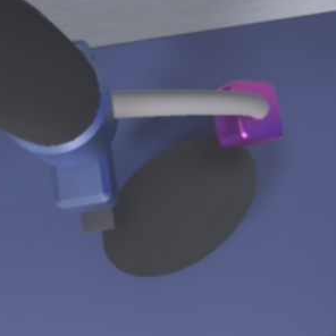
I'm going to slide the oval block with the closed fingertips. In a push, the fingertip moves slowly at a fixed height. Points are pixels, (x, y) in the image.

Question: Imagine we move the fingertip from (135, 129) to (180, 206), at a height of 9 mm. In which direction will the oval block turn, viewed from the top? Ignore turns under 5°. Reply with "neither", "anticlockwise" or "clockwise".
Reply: neither
